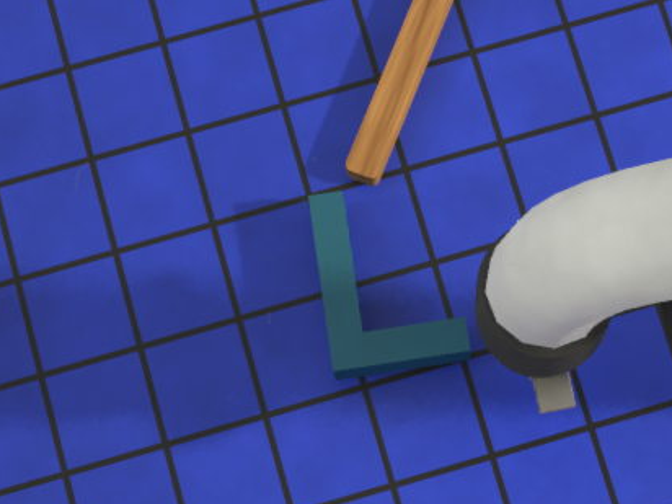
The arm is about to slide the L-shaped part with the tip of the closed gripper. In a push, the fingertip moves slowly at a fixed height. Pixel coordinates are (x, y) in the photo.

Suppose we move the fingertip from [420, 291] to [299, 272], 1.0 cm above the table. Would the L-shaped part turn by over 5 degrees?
Yes.

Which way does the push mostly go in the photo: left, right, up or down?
left
